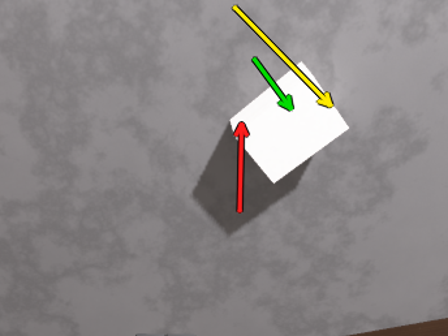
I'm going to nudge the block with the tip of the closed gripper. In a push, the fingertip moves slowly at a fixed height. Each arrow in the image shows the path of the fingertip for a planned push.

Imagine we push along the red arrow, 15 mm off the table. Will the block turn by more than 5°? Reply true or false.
true
